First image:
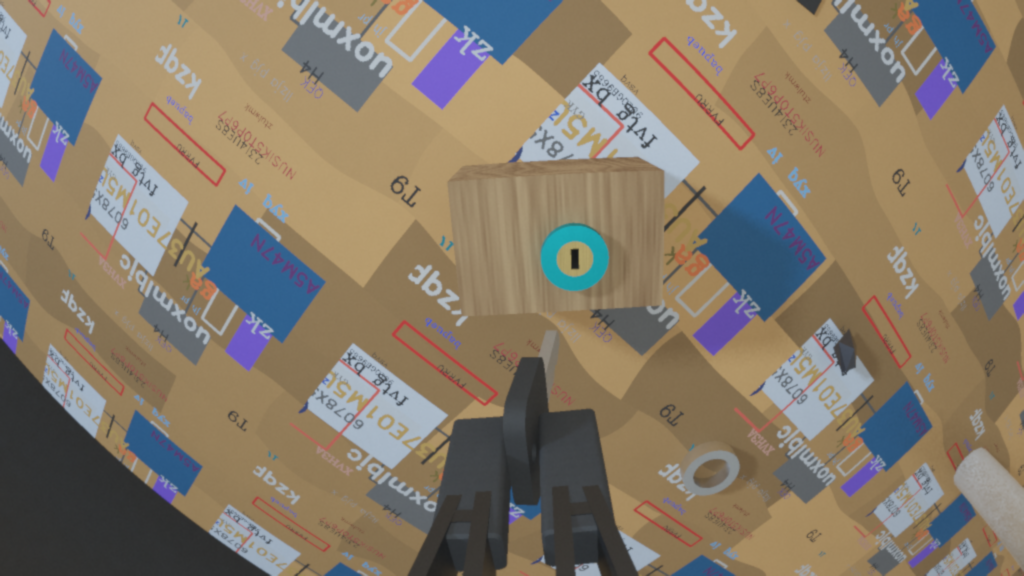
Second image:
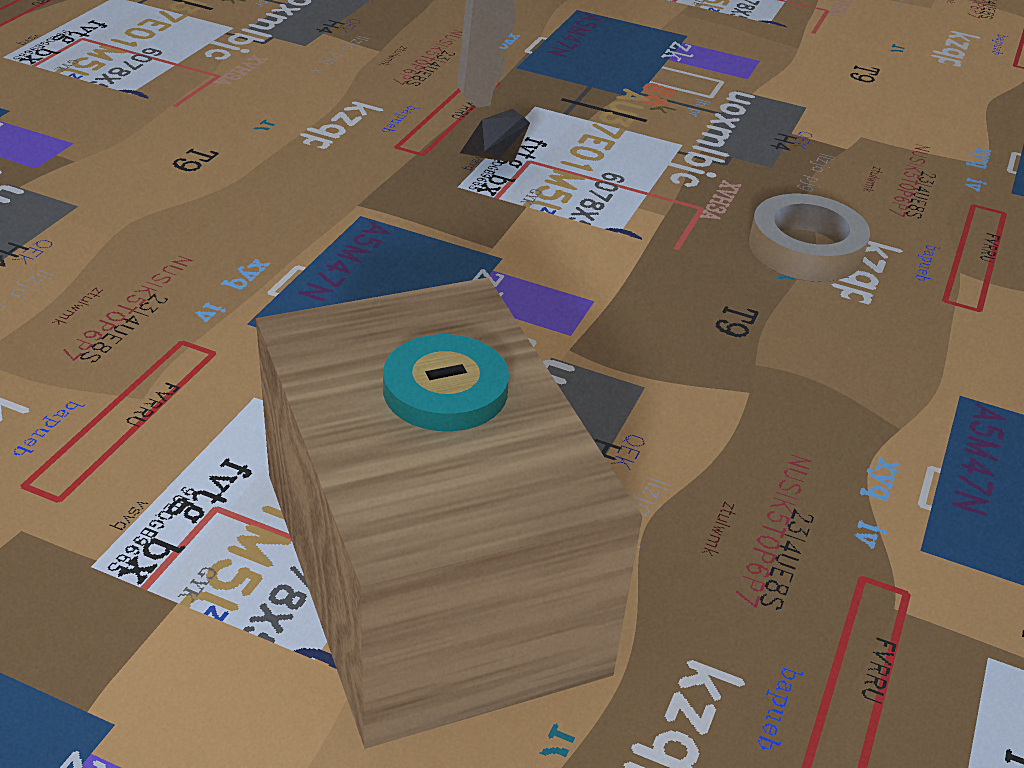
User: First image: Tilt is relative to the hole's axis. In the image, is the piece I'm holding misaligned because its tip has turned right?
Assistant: Yes
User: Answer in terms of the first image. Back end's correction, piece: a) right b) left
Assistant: a
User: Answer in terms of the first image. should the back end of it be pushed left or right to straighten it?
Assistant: right
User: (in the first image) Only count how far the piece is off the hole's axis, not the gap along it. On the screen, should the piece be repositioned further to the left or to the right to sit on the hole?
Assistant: It should be repositioned further to the right.
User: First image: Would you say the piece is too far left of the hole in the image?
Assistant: Yes
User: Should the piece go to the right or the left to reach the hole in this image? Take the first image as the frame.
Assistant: The right
